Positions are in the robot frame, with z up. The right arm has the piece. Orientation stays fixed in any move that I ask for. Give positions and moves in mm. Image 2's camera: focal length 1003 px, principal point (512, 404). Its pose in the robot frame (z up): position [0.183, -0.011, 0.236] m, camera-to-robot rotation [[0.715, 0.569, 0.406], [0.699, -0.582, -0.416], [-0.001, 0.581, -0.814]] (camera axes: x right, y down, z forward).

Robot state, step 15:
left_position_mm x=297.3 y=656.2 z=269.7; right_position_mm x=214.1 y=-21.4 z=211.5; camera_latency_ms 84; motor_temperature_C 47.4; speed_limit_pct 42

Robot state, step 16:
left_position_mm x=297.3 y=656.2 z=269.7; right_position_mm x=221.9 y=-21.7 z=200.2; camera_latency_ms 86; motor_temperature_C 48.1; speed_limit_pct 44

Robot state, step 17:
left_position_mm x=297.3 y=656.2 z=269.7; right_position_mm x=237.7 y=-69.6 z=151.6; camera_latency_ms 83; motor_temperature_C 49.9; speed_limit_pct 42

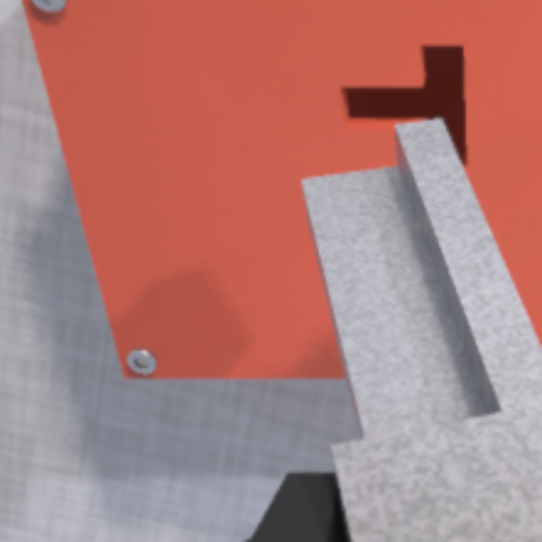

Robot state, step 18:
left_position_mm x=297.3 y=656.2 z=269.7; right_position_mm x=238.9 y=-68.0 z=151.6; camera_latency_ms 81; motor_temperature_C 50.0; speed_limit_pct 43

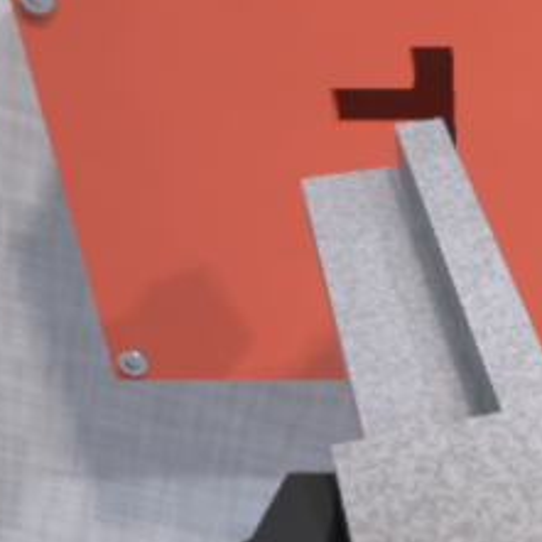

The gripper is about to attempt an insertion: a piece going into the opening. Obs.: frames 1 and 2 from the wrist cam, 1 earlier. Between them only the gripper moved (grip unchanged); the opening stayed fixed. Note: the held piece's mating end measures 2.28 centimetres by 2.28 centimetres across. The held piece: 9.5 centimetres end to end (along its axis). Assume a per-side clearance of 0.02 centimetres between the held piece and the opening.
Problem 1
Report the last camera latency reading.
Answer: 81 ms
